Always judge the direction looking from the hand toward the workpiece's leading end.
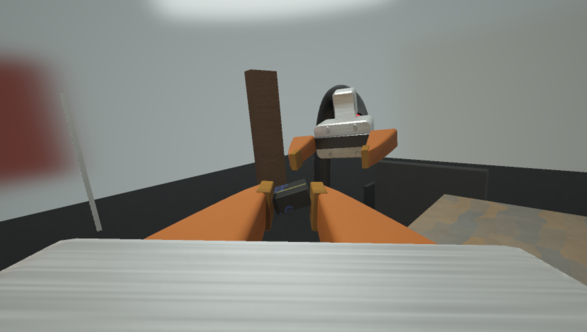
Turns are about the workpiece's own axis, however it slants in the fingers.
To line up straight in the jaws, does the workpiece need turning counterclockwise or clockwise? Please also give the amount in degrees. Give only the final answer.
18.8 degrees clockwise
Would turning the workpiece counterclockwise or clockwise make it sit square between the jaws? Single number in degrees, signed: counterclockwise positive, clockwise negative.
-18.8
